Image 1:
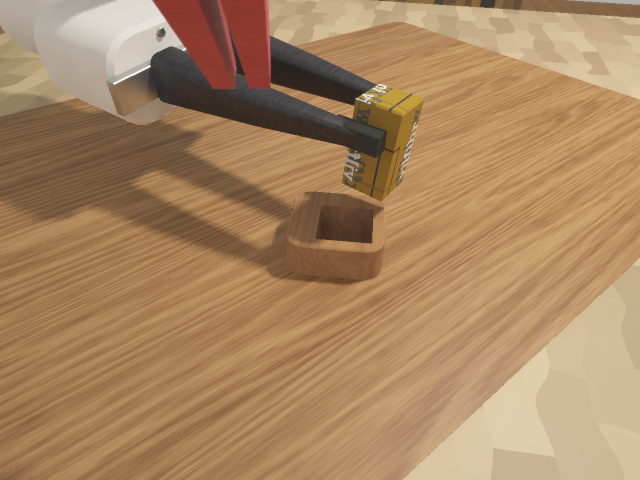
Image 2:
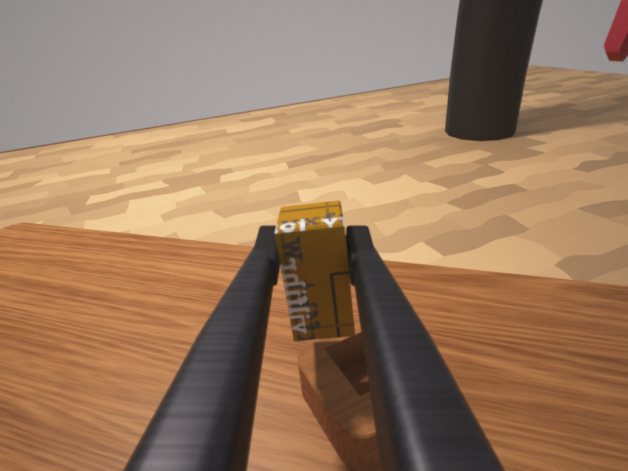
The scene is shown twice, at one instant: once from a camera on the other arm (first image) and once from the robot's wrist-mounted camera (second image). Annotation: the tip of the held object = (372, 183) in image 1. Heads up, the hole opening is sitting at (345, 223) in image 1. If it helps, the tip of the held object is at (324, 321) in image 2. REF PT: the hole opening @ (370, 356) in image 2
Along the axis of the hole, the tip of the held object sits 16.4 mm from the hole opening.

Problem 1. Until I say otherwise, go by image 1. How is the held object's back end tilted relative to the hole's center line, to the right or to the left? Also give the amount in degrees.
5° right
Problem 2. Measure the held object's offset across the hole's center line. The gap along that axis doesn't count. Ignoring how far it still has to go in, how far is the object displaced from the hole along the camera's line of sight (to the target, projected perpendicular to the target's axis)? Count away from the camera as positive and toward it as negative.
+13.8 mm
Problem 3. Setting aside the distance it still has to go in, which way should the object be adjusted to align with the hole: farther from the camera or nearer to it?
Nearer
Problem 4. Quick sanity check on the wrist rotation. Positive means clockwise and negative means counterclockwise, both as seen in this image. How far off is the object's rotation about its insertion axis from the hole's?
27°
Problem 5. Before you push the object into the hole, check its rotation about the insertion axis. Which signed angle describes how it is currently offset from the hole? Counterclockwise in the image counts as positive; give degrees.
-27°
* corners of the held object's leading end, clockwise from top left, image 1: (344, 184), (364, 167), (399, 182), (380, 201)
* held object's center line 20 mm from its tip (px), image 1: (379, 149)
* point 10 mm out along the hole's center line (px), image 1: (346, 207)
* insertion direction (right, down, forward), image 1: [-0.01, 0.75, 0.66]
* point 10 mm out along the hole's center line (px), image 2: (370, 338)
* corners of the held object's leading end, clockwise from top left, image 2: (298, 308), (348, 303), (352, 336), (296, 341)
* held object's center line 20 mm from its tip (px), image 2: (318, 278)
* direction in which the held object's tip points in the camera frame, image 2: [0.12, 0.90, 0.42]
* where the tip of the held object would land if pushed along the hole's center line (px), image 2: (326, 351)
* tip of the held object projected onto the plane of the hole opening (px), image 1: (369, 209)
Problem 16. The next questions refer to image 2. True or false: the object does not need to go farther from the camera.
True
